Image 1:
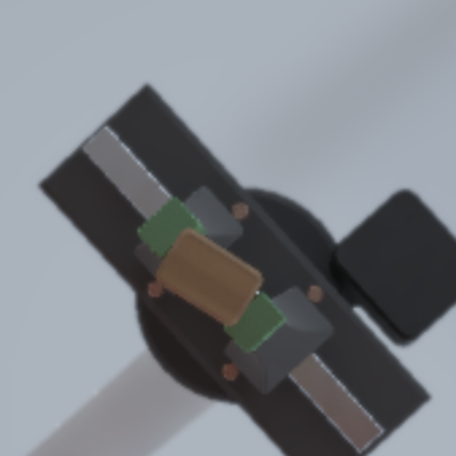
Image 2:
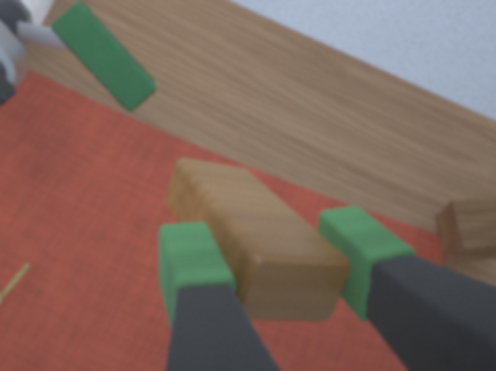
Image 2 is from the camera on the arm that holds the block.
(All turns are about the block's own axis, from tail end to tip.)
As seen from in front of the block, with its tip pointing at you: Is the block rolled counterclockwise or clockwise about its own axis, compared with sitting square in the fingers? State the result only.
Counterclockwise

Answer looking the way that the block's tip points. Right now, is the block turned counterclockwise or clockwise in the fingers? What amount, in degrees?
Clockwise, 15°

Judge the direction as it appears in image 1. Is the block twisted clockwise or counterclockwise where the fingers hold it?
Counterclockwise

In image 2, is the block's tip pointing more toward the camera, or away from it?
Away
